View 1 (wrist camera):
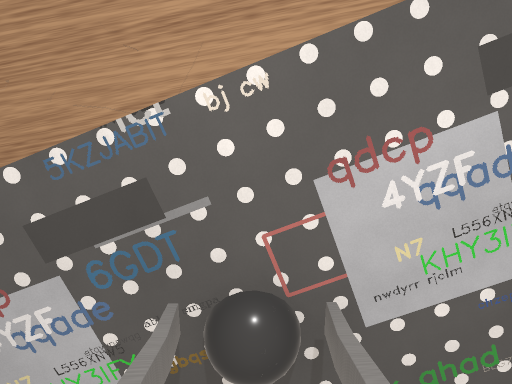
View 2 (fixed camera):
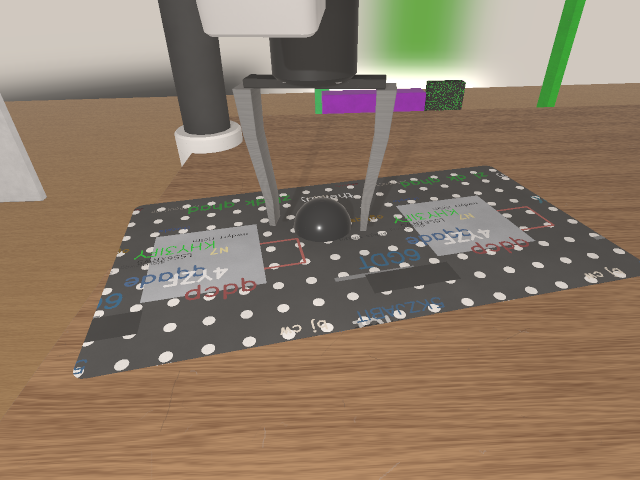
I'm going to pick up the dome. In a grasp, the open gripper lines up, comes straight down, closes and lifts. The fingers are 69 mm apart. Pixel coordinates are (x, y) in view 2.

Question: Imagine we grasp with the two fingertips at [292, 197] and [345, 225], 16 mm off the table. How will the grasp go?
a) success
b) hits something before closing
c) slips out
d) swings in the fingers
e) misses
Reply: c
